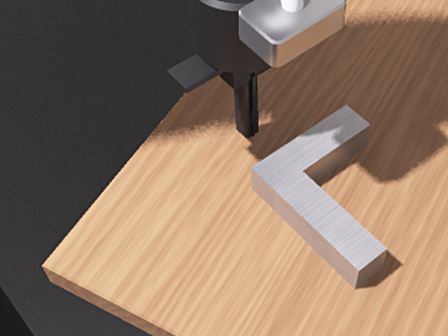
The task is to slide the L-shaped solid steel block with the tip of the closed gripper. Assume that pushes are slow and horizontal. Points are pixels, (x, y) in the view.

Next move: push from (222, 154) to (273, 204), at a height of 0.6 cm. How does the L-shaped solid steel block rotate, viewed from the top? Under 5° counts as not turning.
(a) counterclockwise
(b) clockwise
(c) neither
a
